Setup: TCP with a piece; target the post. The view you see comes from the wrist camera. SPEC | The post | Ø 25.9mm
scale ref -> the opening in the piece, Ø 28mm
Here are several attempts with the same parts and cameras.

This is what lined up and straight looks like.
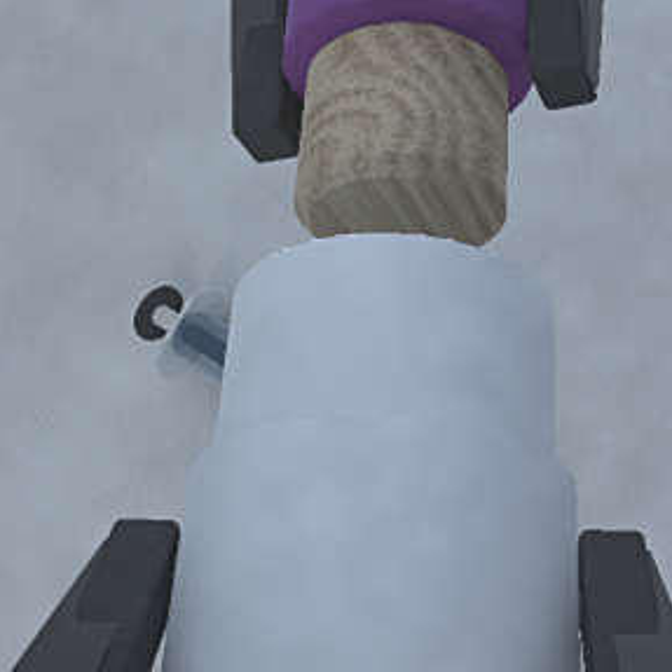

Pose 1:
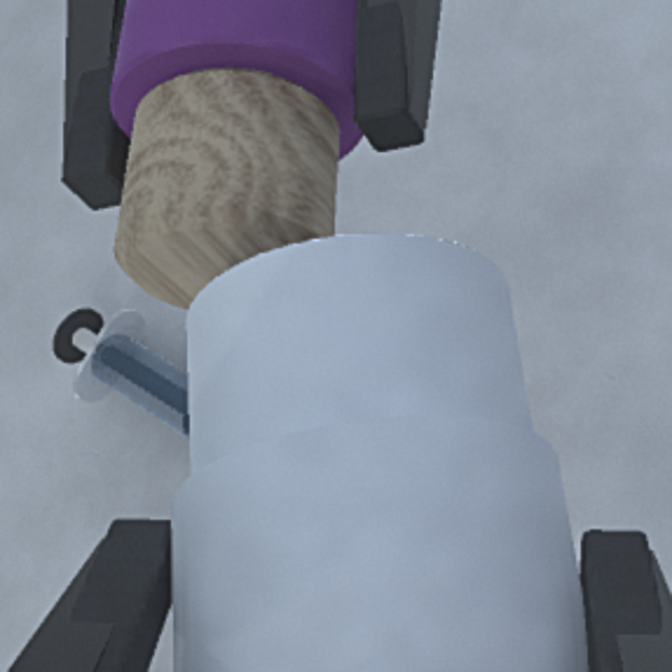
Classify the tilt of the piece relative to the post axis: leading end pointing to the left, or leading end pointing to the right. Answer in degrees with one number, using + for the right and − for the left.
-8
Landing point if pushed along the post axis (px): [352, 261]

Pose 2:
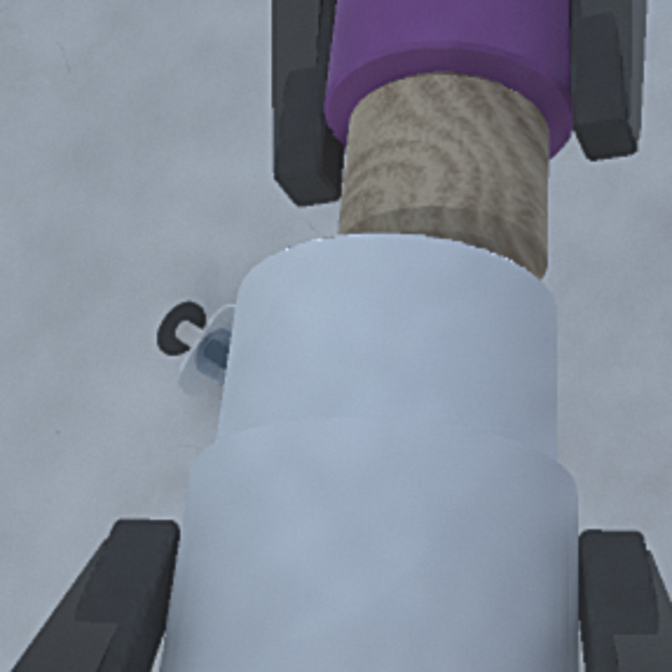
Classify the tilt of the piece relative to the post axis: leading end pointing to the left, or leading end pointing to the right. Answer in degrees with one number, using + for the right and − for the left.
0
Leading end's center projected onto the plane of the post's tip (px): [402, 257]

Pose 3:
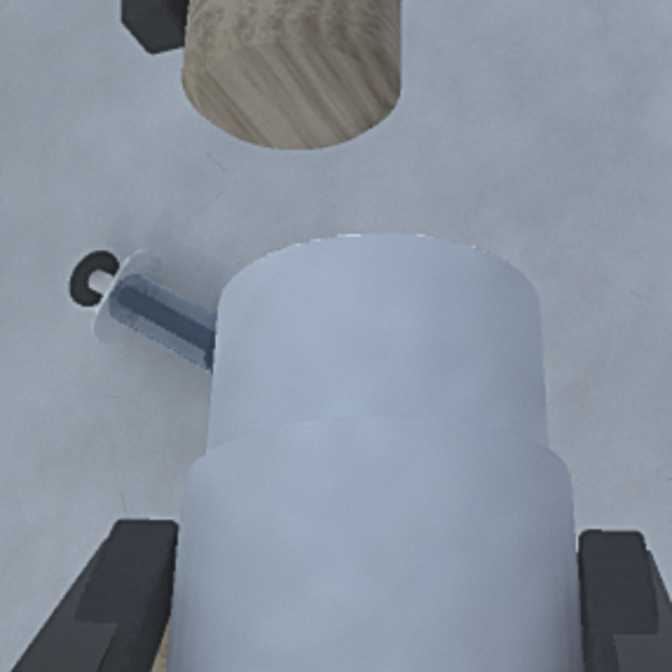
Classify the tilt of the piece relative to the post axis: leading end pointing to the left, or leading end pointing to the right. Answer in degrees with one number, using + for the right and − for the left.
0
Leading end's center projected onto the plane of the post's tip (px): [381, 149]

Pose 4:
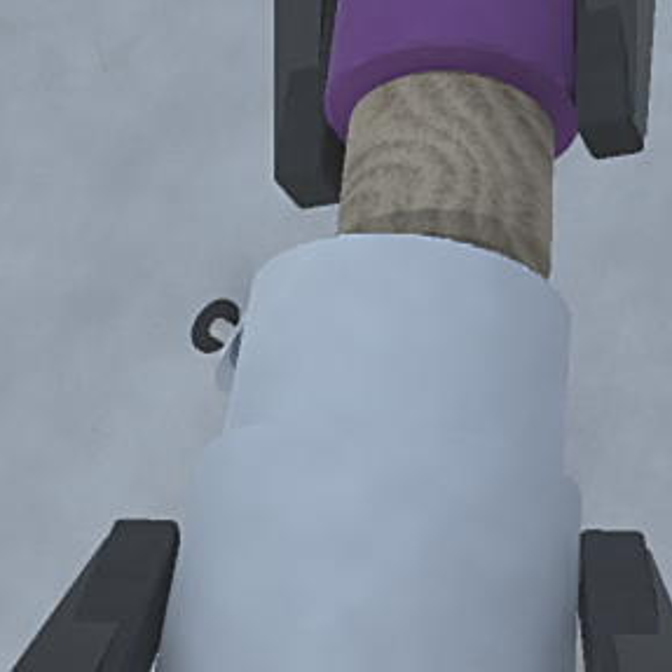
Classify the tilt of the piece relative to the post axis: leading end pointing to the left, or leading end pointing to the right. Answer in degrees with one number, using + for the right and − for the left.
2
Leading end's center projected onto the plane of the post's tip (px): [414, 272]
